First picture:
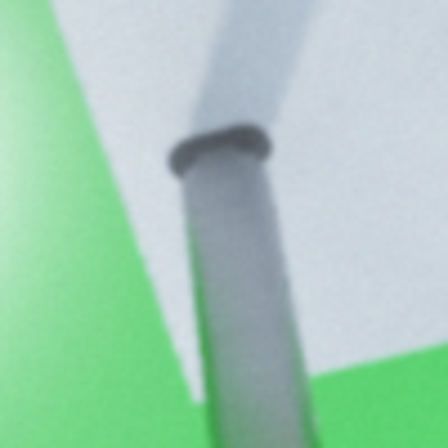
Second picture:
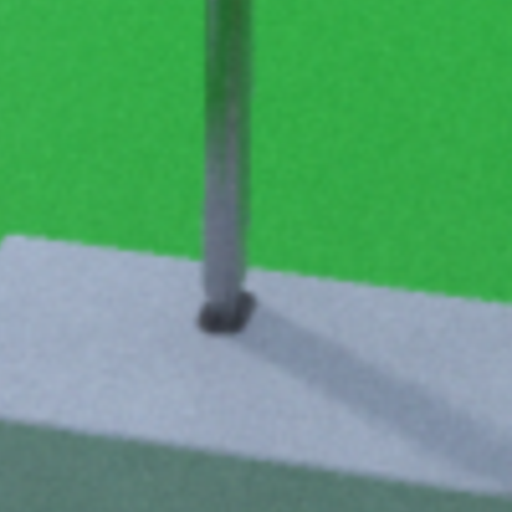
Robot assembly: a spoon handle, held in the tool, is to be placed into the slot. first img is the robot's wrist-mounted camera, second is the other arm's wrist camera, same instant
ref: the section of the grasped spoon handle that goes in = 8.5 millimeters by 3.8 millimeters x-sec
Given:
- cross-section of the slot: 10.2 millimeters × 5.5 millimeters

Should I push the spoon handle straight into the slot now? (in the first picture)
Yes. It's lined up and straight, so slide it straight in.
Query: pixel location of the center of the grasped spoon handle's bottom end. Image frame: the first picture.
[221, 158]
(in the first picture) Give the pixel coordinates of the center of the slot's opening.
[219, 154]
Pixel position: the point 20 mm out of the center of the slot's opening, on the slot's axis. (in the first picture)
[240, 293]
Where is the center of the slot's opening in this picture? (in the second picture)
[226, 311]
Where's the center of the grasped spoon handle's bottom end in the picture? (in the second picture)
[225, 308]
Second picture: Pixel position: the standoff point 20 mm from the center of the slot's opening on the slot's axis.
[229, 145]
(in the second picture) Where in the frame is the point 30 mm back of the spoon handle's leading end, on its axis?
[229, 52]
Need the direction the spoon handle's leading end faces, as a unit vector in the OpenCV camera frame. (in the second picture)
[-0.02, 0.79, 0.62]
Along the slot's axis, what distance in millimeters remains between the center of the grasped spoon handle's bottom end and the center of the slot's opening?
0 mm
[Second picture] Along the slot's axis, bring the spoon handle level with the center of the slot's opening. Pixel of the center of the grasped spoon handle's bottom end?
[225, 312]
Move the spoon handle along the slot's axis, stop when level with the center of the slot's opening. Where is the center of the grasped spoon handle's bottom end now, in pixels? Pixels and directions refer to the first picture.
[220, 155]
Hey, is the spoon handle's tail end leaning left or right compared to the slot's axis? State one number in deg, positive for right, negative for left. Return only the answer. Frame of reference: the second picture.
0
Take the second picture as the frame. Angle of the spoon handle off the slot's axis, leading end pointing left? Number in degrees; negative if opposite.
0
